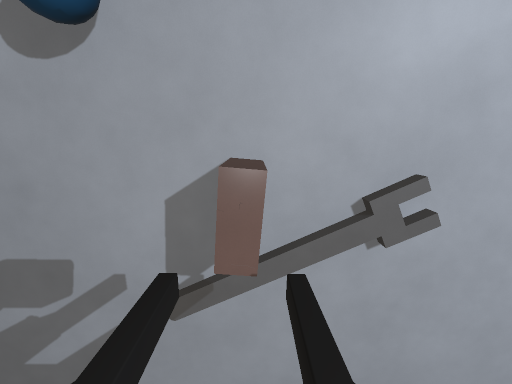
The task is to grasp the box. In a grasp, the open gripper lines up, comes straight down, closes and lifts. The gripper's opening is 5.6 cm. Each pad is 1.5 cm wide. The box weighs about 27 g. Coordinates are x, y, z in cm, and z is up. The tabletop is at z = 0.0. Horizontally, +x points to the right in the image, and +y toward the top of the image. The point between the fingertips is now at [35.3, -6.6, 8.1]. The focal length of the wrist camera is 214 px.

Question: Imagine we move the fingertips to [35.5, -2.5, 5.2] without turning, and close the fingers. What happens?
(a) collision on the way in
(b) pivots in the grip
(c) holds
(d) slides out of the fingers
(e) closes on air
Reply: c
